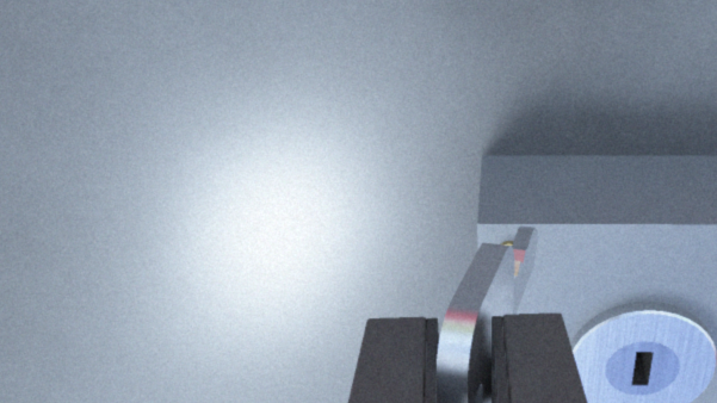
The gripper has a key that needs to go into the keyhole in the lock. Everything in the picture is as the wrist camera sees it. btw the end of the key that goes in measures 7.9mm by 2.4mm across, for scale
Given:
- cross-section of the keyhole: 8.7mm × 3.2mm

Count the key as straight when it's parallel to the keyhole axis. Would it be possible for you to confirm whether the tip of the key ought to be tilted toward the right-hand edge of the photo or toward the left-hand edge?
It ought to be tilted toward the left-hand edge.

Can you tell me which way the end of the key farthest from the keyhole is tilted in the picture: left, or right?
Left

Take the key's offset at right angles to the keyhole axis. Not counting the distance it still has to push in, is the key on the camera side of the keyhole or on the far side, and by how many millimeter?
On the camera side, 34 mm.

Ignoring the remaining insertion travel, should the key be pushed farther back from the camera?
Yes.

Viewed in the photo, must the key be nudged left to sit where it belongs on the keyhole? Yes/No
No

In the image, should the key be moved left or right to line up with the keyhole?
Right

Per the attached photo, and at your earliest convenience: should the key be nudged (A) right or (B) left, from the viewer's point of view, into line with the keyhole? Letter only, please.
A

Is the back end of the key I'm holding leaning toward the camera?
Yes.

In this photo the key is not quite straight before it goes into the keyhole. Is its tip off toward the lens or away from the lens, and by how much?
Away from the lens, 8°

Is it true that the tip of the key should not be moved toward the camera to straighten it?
No
